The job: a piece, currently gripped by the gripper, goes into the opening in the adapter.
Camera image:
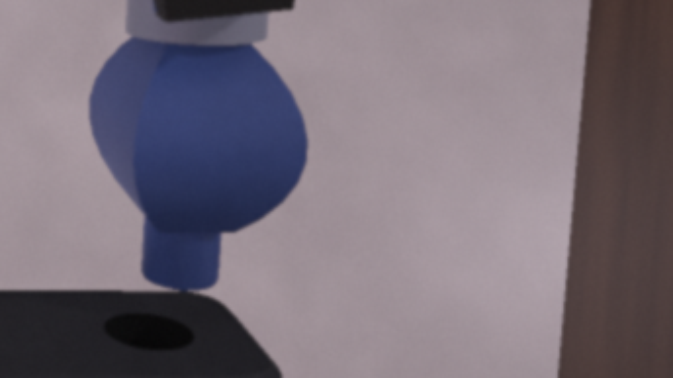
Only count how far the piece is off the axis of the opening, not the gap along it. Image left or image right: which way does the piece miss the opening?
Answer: Image right
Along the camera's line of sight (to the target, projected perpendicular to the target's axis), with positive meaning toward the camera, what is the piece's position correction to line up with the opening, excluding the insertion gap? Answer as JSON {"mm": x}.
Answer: {"mm": 3.6}
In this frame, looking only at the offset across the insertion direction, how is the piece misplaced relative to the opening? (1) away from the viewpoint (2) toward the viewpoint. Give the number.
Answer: 1
